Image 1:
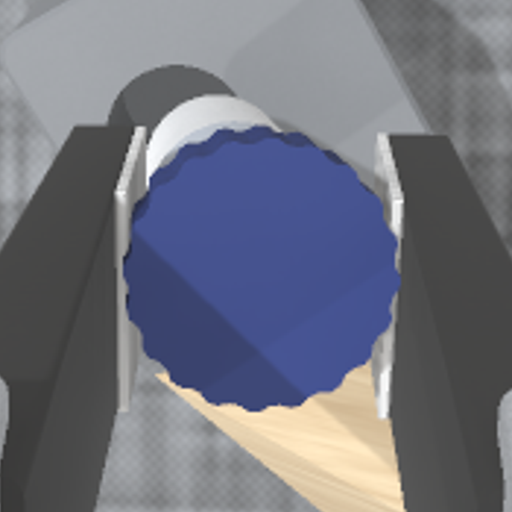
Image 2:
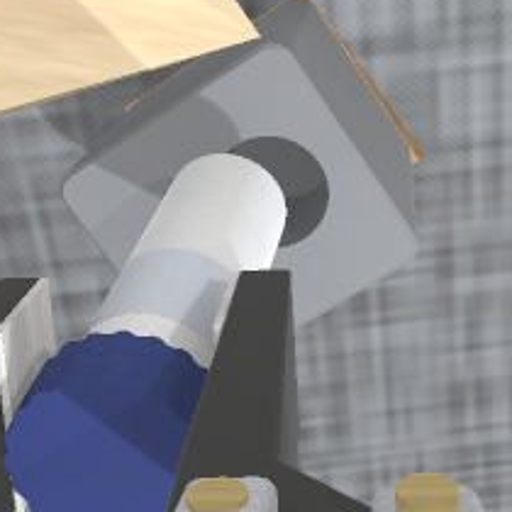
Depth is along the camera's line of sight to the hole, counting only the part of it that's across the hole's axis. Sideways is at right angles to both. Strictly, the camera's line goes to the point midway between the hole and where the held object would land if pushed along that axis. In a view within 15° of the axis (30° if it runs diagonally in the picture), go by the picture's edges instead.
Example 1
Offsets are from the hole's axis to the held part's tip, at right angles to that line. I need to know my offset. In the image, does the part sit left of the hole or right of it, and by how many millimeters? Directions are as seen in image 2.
Left of it, 6 mm
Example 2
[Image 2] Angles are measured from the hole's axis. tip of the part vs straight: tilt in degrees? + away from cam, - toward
-9°
